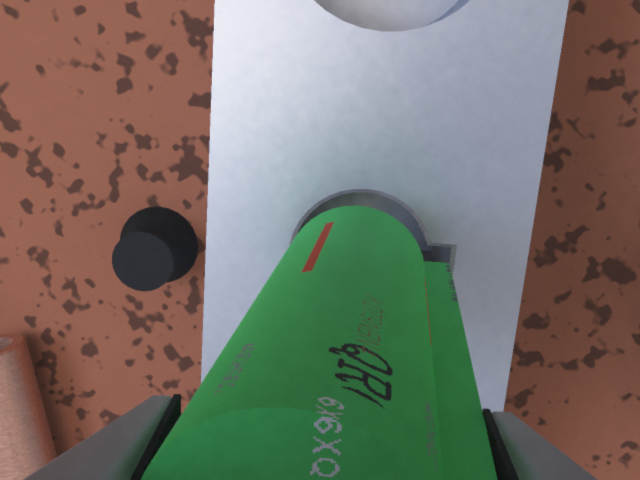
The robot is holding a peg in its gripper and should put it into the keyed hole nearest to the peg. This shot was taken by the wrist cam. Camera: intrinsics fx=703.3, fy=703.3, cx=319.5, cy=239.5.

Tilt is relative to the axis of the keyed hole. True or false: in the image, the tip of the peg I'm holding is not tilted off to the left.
True

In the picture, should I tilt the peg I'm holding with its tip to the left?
Yes

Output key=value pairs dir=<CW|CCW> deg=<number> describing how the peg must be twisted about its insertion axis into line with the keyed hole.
dir=CW deg=2.5

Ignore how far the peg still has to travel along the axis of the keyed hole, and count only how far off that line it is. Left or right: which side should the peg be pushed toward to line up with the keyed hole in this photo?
right

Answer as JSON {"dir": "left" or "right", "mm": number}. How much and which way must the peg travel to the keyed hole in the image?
{"dir": "right", "mm": 1.4}
